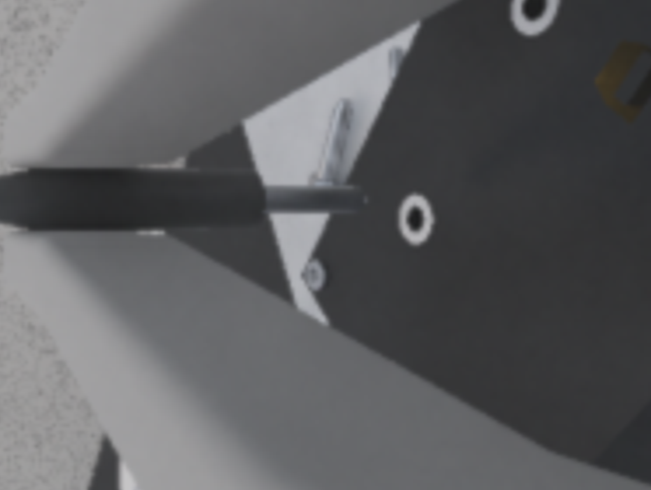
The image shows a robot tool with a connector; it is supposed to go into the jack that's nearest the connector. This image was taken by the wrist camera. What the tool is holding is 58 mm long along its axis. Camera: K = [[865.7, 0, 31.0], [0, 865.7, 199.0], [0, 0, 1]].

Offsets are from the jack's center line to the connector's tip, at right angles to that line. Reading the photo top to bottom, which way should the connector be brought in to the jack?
Toward the bottom
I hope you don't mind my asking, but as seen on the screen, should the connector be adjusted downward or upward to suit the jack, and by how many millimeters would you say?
Downward, 3.1 mm
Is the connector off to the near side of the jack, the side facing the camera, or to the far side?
near
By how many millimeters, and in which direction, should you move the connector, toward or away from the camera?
6.0 mm away from the camera
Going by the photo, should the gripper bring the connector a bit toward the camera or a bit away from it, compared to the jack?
A bit away from the camera, 6.0 mm.
